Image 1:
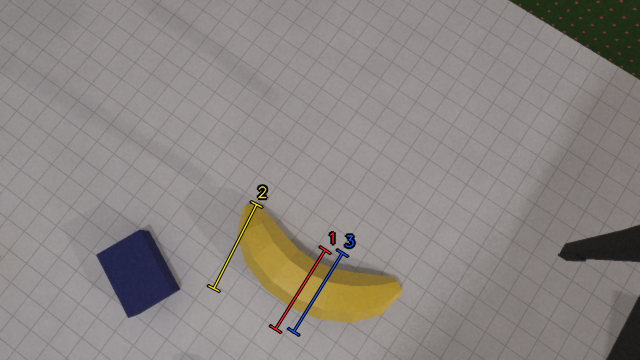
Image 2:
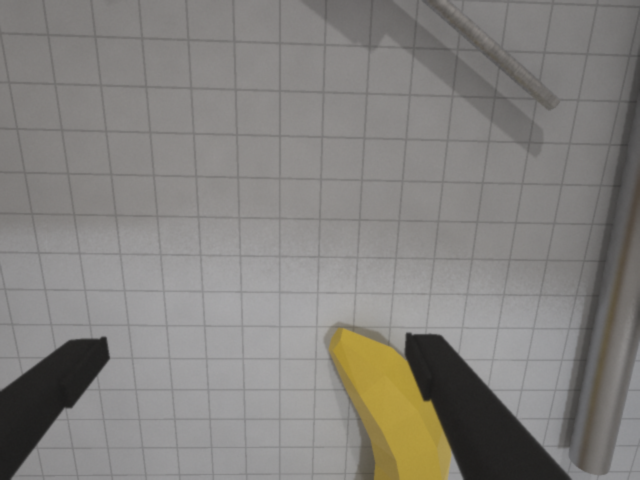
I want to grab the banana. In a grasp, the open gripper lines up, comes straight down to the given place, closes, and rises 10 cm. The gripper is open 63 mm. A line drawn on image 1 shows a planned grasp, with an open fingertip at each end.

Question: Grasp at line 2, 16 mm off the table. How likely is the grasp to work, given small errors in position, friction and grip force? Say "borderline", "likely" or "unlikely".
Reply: unlikely
